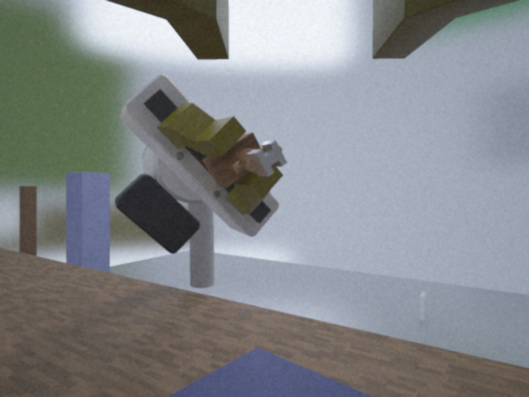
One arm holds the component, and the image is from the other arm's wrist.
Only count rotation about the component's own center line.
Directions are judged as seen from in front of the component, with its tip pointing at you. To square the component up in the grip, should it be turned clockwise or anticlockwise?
anticlockwise
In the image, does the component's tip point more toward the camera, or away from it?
toward
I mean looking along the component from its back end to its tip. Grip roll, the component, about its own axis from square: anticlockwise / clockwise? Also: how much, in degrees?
anticlockwise, 13°
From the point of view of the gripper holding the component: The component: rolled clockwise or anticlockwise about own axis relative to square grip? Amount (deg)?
anticlockwise, 13°
